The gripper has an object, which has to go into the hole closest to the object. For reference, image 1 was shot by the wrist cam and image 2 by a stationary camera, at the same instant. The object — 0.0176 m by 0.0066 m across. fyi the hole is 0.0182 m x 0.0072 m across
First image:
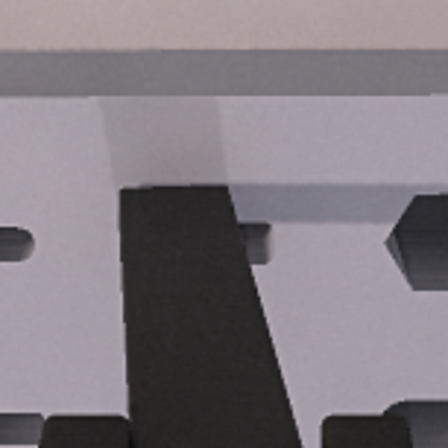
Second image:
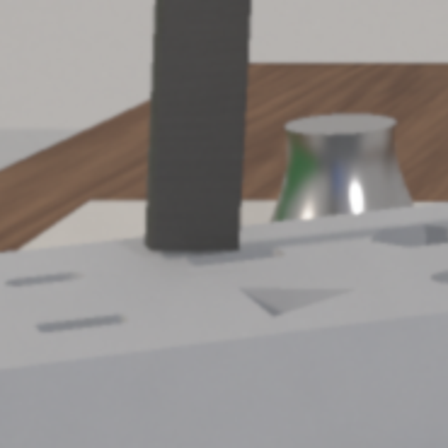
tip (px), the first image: (173, 205)
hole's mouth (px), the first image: (216, 243)
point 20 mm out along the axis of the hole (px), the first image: (215, 300)
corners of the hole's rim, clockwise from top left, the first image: (159, 223), (273, 222), (273, 264), (160, 264)
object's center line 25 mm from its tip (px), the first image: (185, 273)
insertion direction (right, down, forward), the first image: [0.00, -0.22, 0.98]
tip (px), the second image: (191, 247)
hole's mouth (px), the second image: (236, 256)
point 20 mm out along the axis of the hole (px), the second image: (230, 153)
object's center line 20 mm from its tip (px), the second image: (196, 144)
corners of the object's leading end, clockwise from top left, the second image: (143, 244), (231, 243), (240, 250), (151, 251)
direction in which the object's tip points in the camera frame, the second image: [-0.05, 0.98, 0.17]
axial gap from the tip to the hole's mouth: 1.1 mm
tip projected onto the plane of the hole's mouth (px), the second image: (192, 252)
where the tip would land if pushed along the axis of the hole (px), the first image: (174, 202)

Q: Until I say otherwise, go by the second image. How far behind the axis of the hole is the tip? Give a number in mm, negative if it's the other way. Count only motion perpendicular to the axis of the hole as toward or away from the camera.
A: 5.2

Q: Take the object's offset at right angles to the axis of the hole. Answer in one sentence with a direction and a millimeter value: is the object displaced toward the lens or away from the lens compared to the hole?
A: It is displaced 5.2 mm away from the lens.

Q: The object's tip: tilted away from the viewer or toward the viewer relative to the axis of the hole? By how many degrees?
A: 2 degrees toward

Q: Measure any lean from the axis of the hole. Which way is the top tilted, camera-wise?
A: Away from the camera.

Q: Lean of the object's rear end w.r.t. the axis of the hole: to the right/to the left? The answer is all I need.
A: right
